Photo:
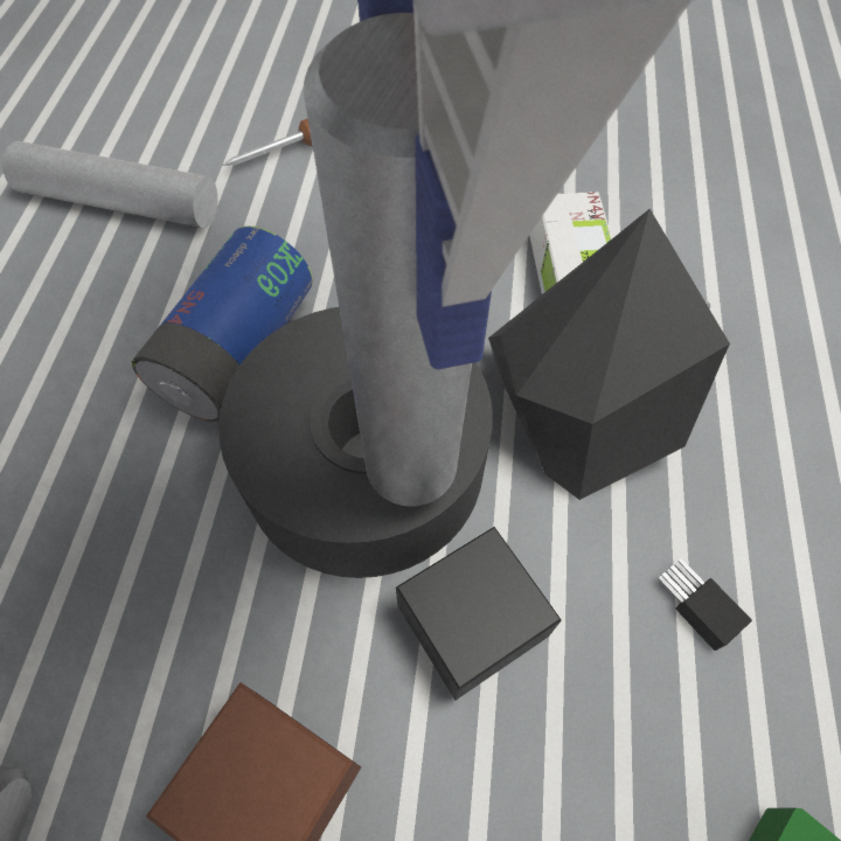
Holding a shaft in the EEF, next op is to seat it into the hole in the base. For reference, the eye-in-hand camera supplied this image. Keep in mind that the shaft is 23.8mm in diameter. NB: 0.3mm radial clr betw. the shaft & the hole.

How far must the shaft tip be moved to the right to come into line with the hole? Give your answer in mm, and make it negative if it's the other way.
-10.2
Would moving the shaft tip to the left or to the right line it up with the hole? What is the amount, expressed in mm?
Left, 10.2 mm
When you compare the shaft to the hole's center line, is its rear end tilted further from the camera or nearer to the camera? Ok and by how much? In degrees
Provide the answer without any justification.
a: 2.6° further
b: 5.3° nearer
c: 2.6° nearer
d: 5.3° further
c
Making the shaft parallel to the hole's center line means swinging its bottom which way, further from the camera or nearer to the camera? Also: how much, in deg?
Nearer, 2.6°
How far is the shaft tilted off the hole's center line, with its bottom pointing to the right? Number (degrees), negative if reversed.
-0.2
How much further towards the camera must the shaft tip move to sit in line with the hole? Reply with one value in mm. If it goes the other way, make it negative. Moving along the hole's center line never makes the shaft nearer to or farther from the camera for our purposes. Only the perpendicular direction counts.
-20.3
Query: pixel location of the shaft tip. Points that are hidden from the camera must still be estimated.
[411, 465]
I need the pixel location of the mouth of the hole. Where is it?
[369, 417]
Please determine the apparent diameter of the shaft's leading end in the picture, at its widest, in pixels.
75 px
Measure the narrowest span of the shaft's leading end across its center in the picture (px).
69 px
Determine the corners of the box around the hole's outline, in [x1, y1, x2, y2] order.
[327, 381, 412, 455]
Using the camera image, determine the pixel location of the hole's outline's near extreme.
[372, 455]
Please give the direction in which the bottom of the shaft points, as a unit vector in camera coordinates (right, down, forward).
[-0.01, 0.45, 0.89]
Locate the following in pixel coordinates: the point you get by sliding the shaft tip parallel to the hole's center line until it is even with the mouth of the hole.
[411, 478]
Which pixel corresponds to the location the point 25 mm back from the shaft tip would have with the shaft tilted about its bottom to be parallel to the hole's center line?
[410, 418]
